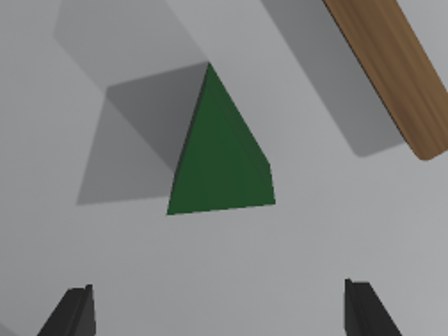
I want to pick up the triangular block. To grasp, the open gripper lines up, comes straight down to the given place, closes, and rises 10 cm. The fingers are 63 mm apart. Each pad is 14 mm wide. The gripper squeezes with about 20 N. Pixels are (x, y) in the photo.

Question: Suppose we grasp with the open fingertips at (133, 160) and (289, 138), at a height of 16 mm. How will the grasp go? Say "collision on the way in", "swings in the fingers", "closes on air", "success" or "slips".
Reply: success
